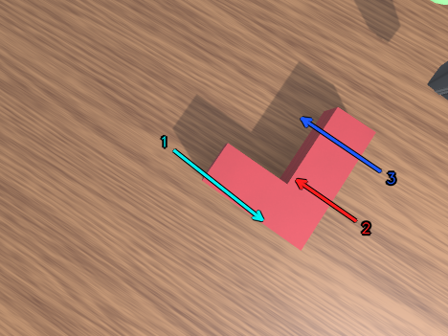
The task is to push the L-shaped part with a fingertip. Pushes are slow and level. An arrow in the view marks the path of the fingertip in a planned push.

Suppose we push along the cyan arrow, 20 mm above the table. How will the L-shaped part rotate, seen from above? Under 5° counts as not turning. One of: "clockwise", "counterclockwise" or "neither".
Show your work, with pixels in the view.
The push goes from (174, 150) to (261, 219).
In the view, it goes mostly right.
The center of mass is at (289, 177).
The push's line passes below the center of mass.
Pushing right, below the center of mass, turns it counterclockwise.
Answer: counterclockwise
